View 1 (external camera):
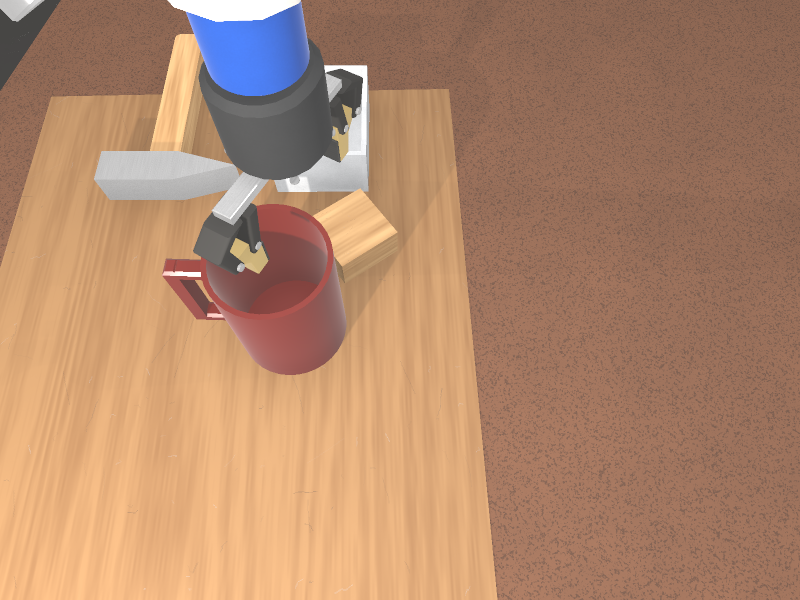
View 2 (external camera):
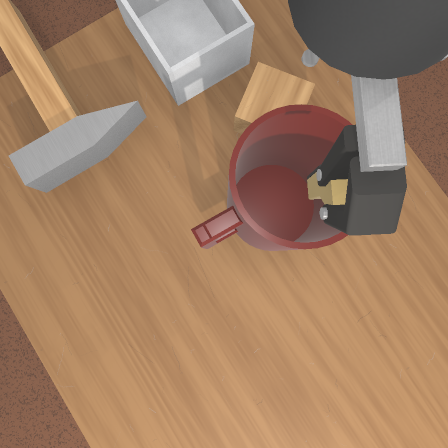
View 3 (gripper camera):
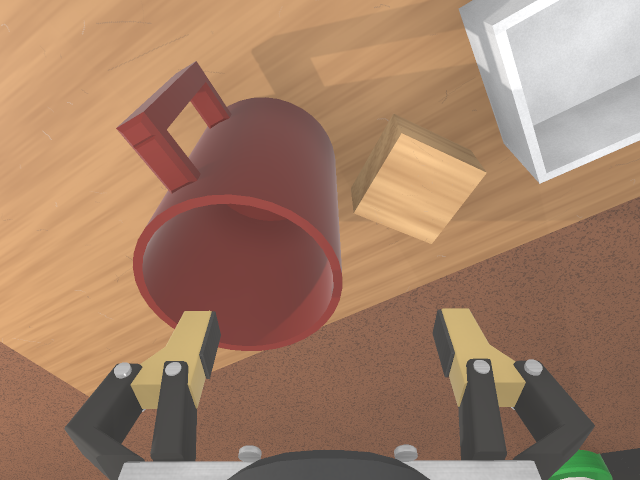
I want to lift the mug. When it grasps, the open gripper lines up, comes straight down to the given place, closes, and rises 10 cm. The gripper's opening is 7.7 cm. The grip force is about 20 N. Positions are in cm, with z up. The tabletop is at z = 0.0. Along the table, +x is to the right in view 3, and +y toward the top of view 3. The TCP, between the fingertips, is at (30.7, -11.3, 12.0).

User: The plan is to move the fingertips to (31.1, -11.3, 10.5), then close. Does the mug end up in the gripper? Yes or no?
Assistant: No

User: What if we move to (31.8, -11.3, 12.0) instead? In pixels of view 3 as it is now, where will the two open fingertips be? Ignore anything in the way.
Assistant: (247, 324) and (465, 322)

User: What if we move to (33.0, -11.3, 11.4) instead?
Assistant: (283, 310) and (493, 309)

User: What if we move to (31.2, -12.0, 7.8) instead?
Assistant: (250, 262) and (422, 260)

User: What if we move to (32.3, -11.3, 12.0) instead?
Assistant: (263, 323) and (480, 321)

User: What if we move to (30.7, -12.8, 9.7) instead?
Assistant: (234, 307) and (417, 305)

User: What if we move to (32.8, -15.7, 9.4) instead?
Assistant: (287, 345) and (452, 344)
